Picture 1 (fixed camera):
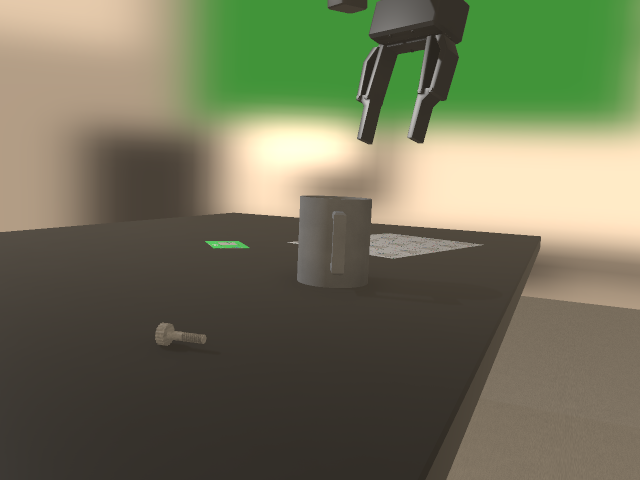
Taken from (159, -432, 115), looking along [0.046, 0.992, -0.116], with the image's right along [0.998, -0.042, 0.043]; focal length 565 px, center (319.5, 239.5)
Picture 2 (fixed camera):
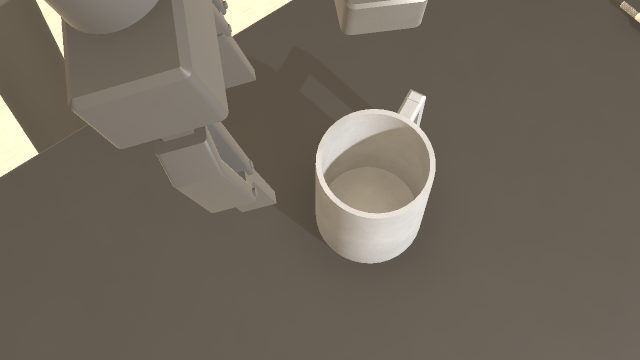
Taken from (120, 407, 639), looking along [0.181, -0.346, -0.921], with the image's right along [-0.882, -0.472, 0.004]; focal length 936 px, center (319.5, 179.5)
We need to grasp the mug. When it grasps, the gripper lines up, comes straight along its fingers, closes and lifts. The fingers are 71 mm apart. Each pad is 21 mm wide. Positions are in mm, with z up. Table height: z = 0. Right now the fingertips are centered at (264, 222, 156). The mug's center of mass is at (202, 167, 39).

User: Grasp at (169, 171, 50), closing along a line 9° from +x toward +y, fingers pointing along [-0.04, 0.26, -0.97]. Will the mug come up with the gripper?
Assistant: Yes.
